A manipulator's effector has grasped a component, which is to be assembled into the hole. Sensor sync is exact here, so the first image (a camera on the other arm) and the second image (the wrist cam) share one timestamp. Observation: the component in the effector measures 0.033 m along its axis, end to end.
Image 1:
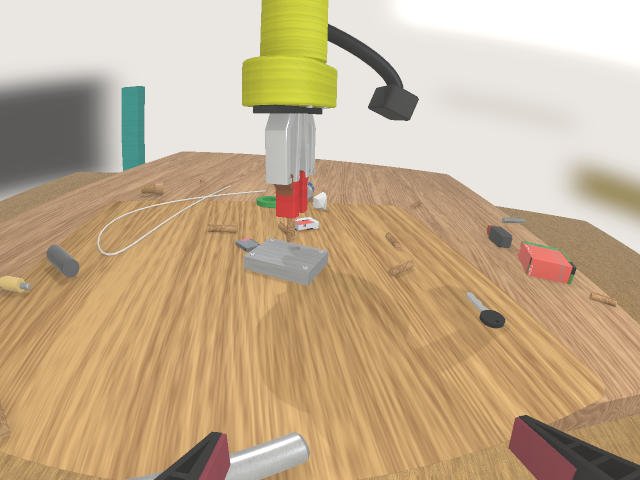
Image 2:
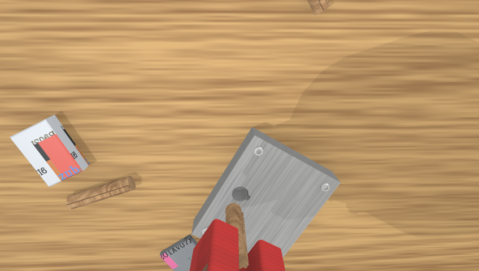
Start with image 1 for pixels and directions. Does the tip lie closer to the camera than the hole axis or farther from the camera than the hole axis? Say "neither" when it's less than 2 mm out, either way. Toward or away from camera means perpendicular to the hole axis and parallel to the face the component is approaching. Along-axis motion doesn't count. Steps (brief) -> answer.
Image 1: tip at [290, 240], hole at [295, 248]
Image 2: tip at [233, 209], hole at [240, 194]
Let g be the gap along the axis, d the offset away from image 1's camera, and s the offset to the right in image 1
s ≈ -5.3 mm
In image 1 it looks 6.4 mm out along the axis: 0.92 g + 0.4 d = 6.4
In image 2 it looks -3.9 mm across the axis (right is positive): -0.98 d + 0.21 s = -3.9
Solving: g = 5.7 mm, d = 2.8 mm
Final answer: farther
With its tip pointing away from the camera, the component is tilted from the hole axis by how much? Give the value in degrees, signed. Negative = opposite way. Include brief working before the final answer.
If it were straight, the component would be seen about 68° from end-on
It's seen about 68° from end-on
Its rear end leans 68 - 68 = 0°
Final answer: 0
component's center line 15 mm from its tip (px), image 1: [291, 225]
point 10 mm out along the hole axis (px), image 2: [241, 205]
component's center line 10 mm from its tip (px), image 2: [234, 222]
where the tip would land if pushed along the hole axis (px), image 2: [233, 203]
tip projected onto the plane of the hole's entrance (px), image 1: [290, 246]
